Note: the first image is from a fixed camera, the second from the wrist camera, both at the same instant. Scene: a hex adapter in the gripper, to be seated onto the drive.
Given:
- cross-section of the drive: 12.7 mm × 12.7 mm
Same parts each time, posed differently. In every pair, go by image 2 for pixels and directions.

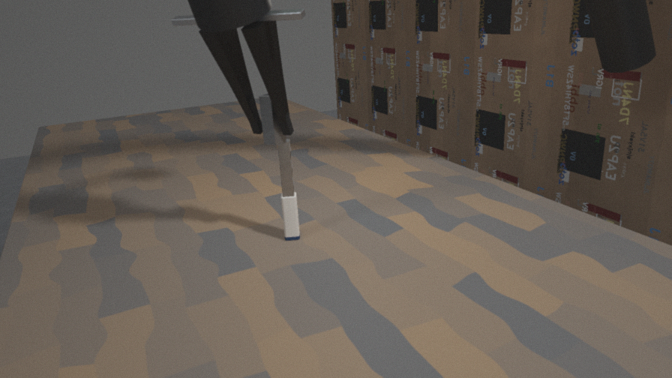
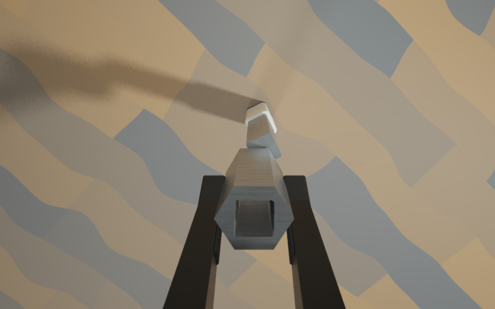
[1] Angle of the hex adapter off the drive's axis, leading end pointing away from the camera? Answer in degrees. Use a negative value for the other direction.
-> -0.2
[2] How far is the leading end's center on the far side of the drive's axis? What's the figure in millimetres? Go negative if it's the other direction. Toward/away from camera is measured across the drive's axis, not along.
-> 9.8
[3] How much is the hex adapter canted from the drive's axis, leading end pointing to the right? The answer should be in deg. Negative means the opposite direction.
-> 0.4
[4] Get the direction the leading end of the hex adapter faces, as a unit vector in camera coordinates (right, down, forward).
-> [0.00, -0.26, 0.97]

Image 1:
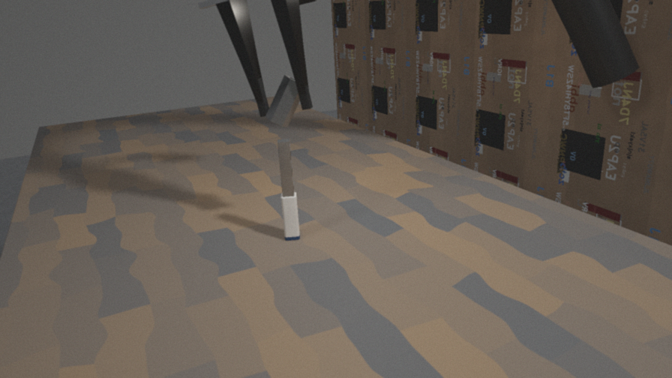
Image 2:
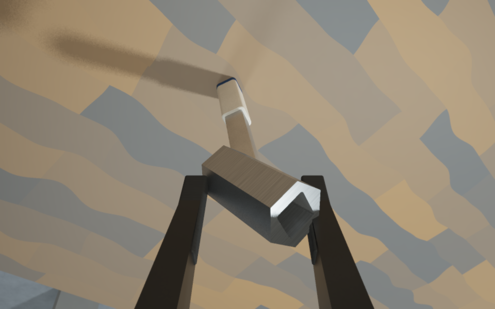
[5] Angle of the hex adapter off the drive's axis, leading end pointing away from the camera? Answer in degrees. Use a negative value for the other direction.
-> 10.7
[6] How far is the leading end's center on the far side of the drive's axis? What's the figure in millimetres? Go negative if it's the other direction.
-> -18.1
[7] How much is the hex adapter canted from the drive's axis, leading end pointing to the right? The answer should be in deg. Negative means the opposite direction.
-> -28.0
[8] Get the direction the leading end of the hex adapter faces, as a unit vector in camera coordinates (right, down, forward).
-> [-0.58, -0.26, 0.77]

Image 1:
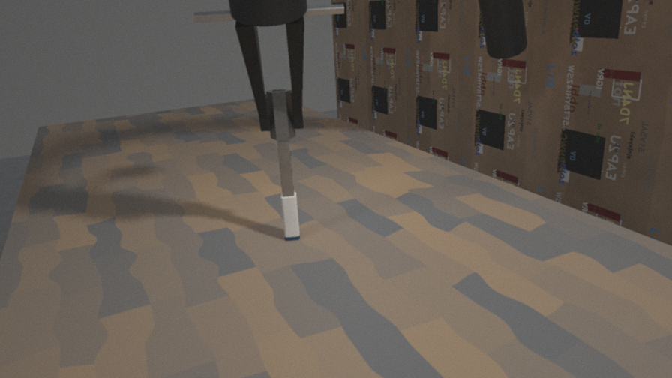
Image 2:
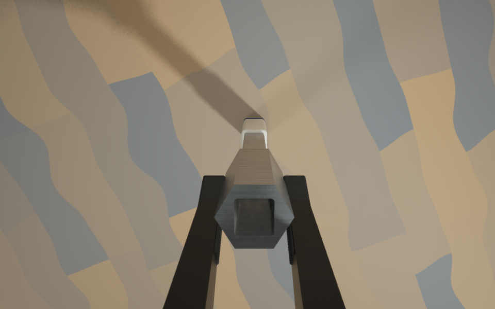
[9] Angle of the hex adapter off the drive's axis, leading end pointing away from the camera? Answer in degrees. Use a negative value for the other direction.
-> 0.0
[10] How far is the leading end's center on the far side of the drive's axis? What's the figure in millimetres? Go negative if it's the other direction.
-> 0.0
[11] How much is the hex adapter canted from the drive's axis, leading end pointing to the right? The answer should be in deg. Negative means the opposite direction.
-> 0.0
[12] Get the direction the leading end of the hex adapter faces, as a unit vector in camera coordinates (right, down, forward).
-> [0.00, -0.24, 0.97]
